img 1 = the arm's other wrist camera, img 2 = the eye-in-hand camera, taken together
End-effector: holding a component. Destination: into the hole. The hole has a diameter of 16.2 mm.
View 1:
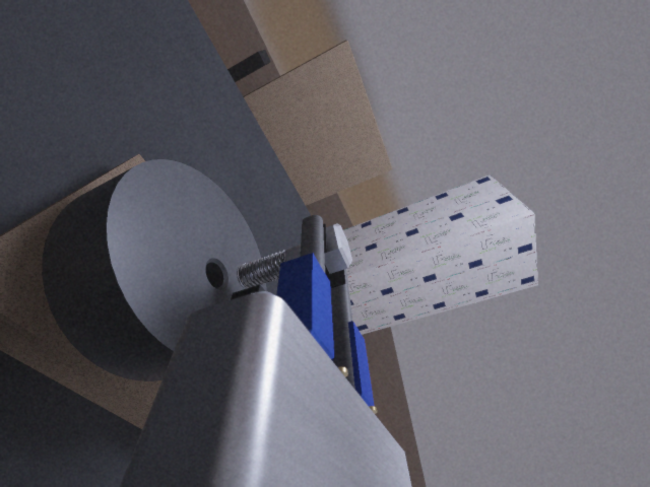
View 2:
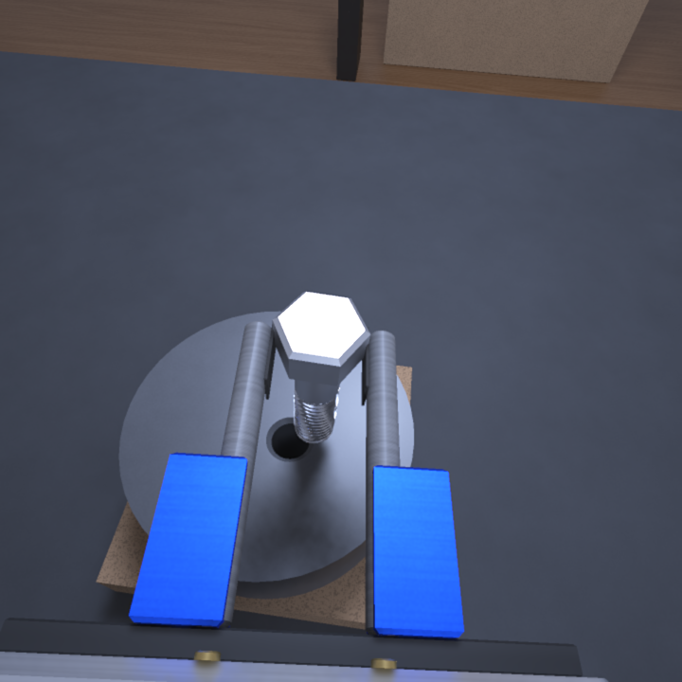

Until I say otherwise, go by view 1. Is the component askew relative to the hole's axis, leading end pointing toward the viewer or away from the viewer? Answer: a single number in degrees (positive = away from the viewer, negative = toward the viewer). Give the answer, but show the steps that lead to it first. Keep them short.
Leading end at (243, 277)
50 mm back along its center line: (318, 252)
If it were straight, that would be at (316, 250)
The difference has a component of 0.6 px away from the viewer
At about 0.49 px/mm, that's 0.6 / 0.49 = 1.2 mm
Its rear end leans asin(1.2 / 50) = 1° that way, so its leading end points toward the viewer
=> -1

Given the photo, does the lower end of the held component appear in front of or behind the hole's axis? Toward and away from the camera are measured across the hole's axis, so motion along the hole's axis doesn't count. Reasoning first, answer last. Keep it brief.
View 1: leading end at (243, 277), hole at (217, 273)
View 2: leading end at (314, 425), hole at (290, 438)
Let g be the gap along the axis, d the offset away from view 1's camera, and s the offset downward in view 1
s ≈ 7.5 mm
In view 1 it looks 13.4 mm out along the axis: 0.81 g + 0.58 d - 0.01 s = 13.4
In view 2 it looks 9.9 mm across the axis (right is positive): 0.76 d + 0.65 s = 9.9
Solving: g = 11.9 mm, d = 6.6 mm
=> behind

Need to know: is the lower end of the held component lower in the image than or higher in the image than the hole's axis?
lower

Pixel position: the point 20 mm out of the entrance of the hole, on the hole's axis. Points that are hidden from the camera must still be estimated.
(245, 263)

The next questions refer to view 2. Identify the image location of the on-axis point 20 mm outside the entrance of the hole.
(287, 416)

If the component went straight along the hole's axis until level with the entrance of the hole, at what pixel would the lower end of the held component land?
(314, 438)

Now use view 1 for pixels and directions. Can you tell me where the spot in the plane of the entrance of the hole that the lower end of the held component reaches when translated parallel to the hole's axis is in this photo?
(227, 282)

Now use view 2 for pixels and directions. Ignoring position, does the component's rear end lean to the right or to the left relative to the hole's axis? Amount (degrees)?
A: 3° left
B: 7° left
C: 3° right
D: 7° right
C
